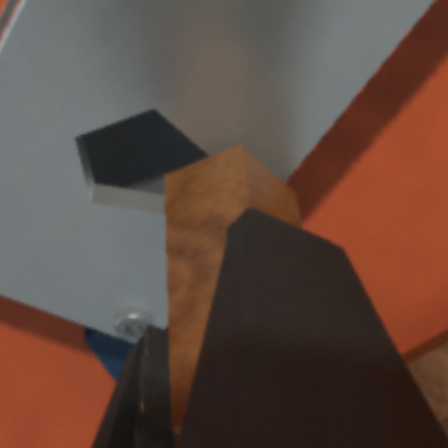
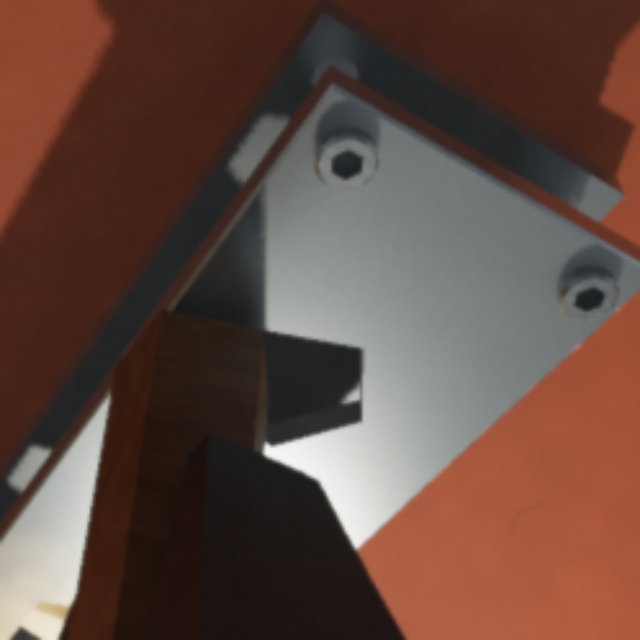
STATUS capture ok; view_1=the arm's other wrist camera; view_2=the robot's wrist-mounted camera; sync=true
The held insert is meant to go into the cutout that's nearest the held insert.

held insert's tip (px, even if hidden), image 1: [225, 199]
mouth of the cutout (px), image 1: [141, 166]
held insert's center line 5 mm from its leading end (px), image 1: [228, 220]
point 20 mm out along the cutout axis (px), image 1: [132, 270]
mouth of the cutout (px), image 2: [293, 390]
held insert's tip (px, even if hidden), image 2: [197, 362]
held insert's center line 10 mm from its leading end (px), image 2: [190, 427]
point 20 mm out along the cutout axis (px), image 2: [301, 514]
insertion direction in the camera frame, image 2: [0.03, -0.71, 0.70]
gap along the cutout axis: 1 mm
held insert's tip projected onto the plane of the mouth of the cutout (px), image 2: [198, 356]
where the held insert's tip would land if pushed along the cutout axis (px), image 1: [225, 193]

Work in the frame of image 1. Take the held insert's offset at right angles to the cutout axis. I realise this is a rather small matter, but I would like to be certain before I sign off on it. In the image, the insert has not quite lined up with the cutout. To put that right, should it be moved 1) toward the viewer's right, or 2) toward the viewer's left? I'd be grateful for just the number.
2

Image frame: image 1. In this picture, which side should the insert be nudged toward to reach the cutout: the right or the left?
It should be nudged toward the left.

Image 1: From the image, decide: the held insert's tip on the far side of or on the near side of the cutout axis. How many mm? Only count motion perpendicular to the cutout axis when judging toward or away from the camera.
4 mm to the far side

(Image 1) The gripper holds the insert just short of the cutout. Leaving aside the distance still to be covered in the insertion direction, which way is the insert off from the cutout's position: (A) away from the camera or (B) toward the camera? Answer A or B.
A

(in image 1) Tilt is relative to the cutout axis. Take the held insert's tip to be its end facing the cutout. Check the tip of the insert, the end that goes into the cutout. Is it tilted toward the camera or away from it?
Away from it

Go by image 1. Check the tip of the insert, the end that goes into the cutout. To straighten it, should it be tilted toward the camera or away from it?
Toward the camera

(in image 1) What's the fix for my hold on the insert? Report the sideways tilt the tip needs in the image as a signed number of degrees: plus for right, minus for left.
3°

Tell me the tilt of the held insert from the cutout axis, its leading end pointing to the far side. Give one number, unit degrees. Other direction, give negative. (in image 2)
-5

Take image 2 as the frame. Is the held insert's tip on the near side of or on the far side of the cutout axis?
near side

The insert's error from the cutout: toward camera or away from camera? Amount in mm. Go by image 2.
Toward camera, 6 mm.
